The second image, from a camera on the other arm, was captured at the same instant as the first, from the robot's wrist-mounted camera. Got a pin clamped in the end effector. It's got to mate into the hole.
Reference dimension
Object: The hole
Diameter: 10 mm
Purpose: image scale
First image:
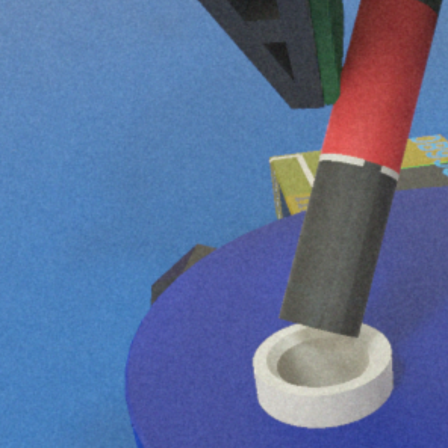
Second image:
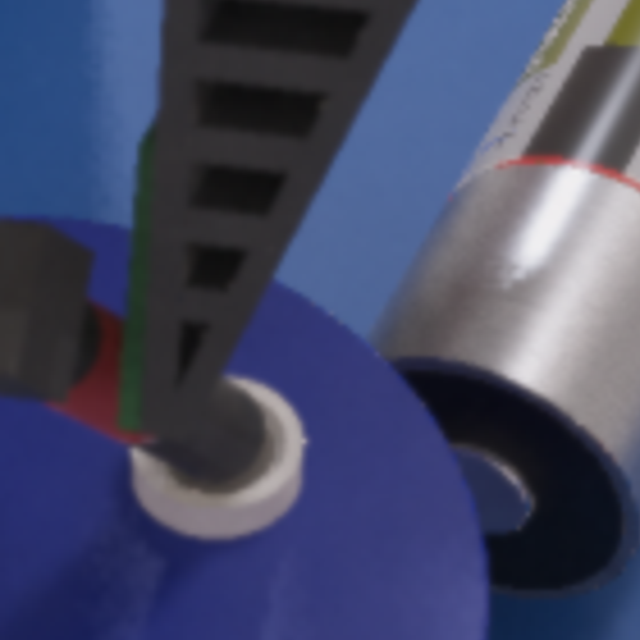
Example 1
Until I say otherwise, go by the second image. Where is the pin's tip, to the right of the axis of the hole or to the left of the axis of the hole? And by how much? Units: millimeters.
Right, 0.1 mm
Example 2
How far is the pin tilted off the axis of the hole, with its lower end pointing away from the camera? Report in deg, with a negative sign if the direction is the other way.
+28
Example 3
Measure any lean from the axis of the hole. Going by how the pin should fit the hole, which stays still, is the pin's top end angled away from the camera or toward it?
The top end is angled 28 degrees toward the camera.
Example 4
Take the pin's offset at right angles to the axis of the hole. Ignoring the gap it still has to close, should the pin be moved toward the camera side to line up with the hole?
No
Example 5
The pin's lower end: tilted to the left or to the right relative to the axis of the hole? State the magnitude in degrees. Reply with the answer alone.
Right, 21 degrees
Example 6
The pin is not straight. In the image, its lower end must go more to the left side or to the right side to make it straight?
left
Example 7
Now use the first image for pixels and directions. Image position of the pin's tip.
[318, 327]
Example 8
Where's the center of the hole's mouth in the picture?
[322, 354]
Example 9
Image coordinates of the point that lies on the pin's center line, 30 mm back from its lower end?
[385, 62]
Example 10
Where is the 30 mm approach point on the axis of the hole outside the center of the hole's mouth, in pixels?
[294, 76]
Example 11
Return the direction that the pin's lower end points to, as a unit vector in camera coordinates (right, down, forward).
[-0.24, 0.97, -0.07]
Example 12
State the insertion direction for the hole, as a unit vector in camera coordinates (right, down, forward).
[0.06, 0.90, 0.43]
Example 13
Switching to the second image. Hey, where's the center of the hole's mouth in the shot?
[217, 441]
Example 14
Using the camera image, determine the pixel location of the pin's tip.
[217, 432]
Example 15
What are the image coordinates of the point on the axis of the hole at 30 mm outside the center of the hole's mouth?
[216, 199]
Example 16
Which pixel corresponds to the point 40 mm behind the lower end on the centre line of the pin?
[27, 329]
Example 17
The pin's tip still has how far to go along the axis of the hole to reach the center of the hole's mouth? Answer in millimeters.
2.6 mm
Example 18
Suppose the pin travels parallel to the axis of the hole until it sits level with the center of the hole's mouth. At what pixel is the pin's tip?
[217, 452]
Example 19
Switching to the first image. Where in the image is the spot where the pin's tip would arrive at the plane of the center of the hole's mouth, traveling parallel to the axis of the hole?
[320, 348]
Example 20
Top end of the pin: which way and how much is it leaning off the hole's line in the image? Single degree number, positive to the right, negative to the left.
20°
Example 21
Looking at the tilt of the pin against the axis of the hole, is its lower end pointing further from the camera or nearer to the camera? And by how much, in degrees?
Nearer, 28 degrees
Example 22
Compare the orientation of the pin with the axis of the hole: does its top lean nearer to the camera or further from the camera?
Further
